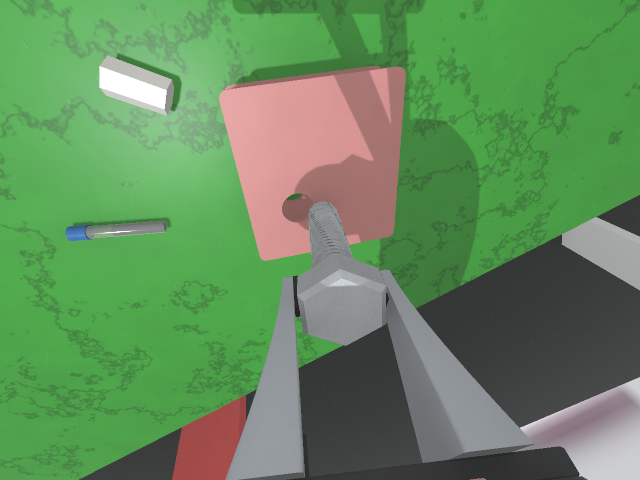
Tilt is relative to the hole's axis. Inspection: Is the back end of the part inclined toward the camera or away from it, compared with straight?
The back end is inclined 8° toward the camera.
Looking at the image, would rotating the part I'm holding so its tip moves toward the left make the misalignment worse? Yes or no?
No
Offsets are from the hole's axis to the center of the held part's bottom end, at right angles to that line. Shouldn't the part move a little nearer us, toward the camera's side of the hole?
Yes
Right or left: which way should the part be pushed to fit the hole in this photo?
It should be pushed to the left.
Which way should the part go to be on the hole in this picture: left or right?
left
